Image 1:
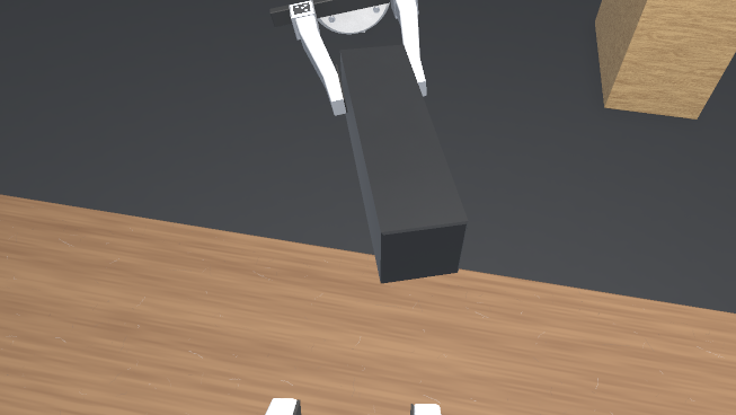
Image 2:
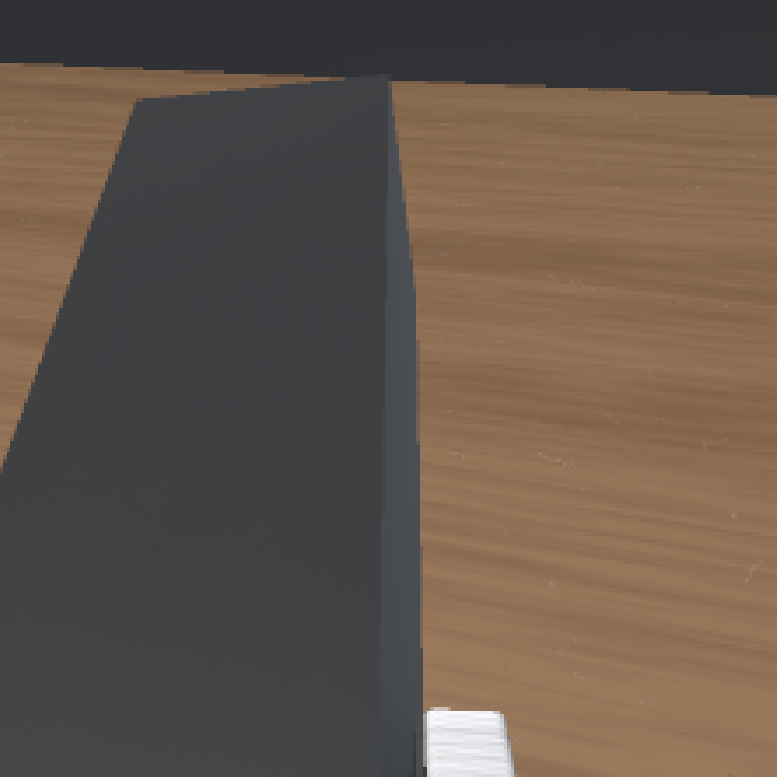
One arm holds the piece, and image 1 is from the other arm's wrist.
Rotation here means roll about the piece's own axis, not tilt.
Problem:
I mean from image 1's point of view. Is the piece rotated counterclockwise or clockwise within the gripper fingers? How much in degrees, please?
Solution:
8° clockwise

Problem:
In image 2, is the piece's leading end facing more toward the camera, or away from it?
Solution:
away

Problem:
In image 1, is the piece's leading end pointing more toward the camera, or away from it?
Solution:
toward
